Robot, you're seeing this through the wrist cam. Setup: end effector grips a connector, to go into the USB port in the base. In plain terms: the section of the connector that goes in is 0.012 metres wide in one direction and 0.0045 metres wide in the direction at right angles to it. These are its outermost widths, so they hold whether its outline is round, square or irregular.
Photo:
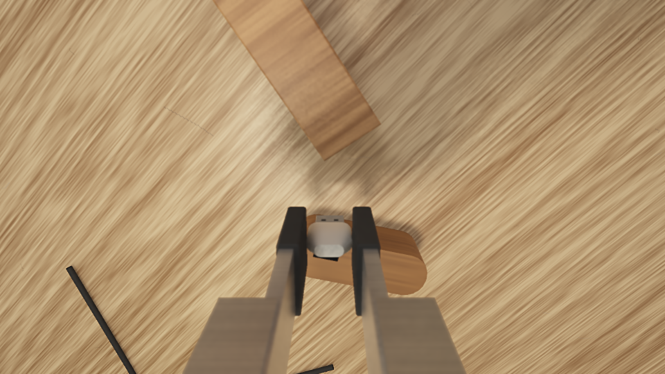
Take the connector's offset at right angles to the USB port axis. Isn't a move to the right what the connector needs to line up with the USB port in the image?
No
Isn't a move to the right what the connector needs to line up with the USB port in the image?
No
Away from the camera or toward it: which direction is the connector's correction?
Away from the camera.
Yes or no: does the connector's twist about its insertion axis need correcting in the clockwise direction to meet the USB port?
Yes
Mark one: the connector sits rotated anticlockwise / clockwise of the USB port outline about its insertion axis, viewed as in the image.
anticlockwise
